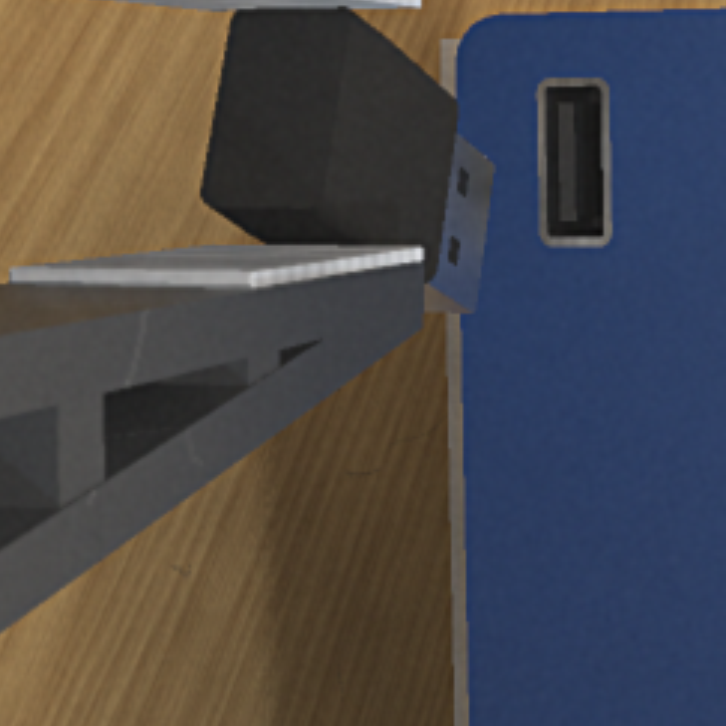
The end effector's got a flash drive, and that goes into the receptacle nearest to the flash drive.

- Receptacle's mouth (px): [574, 162]
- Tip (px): [459, 237]
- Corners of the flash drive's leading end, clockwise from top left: [442, 163], [496, 163], [476, 314], [421, 313]
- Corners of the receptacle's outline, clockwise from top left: [544, 86], [601, 85], [604, 238], [547, 238]
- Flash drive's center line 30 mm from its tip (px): [276, 104]
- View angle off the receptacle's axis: 18°
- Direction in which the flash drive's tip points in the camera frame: [0.22, 0.32, 0.92]
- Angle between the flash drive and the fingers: 19°
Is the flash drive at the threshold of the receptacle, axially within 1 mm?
No
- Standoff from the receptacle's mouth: 9 mm
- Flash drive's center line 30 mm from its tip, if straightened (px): [277, 272]
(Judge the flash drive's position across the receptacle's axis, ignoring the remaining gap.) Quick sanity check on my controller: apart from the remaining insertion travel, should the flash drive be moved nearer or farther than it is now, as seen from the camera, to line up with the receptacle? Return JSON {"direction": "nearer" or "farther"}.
{"direction": "nearer"}
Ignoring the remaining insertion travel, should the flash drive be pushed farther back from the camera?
No.
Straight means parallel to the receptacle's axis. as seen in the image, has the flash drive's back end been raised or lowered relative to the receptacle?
it's been raised.
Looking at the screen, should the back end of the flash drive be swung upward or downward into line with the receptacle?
downward
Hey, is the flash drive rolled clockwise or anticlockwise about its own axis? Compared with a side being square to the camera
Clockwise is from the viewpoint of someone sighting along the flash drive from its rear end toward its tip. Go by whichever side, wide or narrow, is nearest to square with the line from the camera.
Anticlockwise
